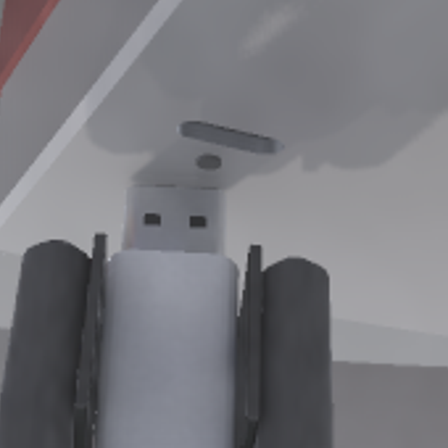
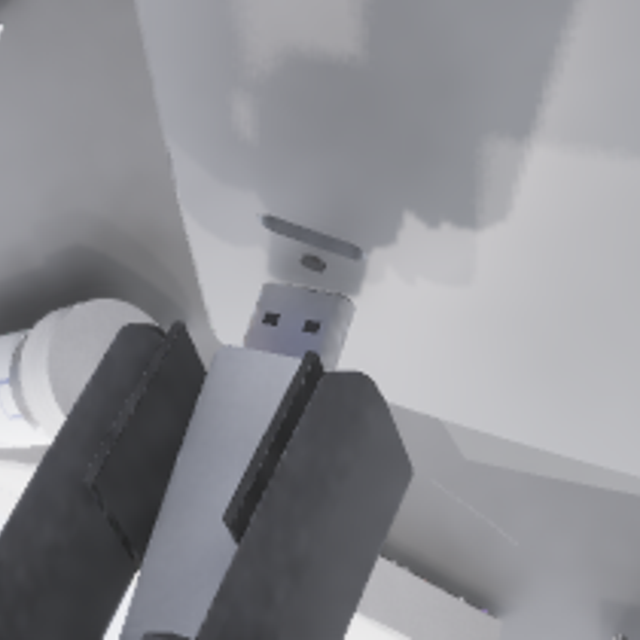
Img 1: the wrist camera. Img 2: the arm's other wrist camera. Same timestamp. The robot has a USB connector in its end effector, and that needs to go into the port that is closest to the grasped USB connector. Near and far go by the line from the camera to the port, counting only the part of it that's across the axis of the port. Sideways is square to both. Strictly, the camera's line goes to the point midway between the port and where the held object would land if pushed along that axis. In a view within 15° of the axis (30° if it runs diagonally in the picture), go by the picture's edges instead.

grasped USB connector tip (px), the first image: [176, 192]
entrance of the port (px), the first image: [230, 138]
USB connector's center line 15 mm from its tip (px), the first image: [168, 360]
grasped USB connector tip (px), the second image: [309, 294]
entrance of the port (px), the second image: [311, 237]
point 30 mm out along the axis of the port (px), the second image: [186, 618]
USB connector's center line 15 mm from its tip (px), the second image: [252, 464]
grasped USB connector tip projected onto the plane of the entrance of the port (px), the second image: [312, 288]
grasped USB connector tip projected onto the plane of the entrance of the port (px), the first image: [176, 185]
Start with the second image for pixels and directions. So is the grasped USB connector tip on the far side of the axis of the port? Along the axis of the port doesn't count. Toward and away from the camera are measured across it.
yes
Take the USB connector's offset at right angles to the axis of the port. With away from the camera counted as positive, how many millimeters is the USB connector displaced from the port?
9.9 mm
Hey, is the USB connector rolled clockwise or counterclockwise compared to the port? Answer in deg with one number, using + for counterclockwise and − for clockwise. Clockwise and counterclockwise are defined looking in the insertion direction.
20
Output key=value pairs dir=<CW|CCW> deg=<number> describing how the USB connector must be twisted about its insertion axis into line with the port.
dir=CW deg=20
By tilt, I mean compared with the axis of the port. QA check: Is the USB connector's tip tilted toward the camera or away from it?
The tip is tilted 3° away from the camera.
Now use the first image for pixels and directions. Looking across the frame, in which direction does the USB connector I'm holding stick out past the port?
To the left.
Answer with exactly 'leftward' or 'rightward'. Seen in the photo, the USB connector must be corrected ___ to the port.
rightward
